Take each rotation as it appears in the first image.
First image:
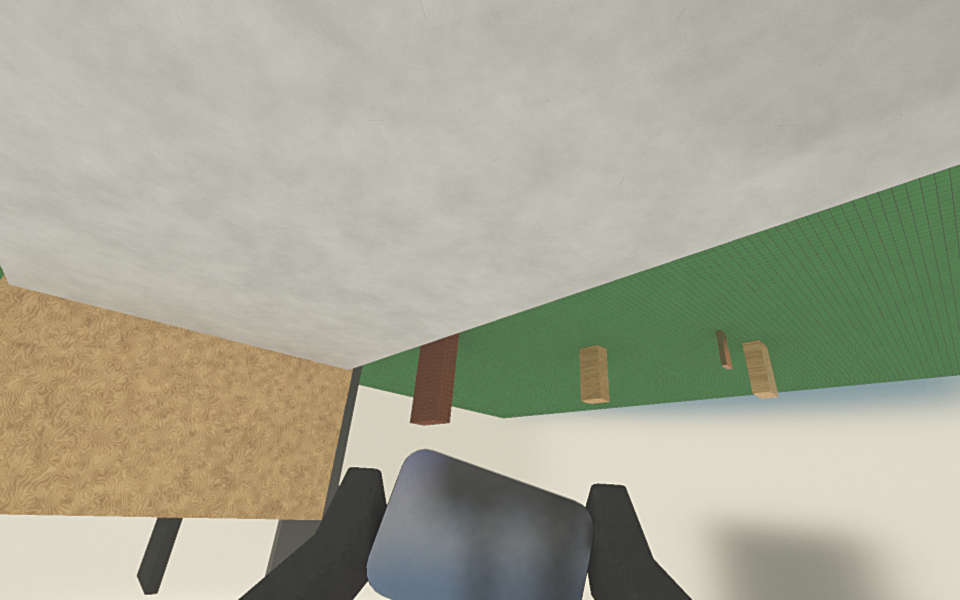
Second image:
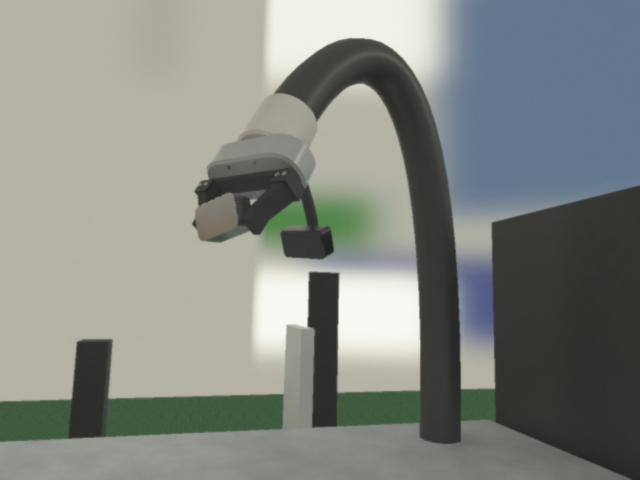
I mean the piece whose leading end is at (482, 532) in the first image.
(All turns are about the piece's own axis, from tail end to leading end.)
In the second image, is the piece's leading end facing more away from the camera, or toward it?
Toward
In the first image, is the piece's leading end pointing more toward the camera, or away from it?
Away
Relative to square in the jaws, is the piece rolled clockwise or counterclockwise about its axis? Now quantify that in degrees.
Clockwise, 15°
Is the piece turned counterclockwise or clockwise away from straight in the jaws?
Clockwise
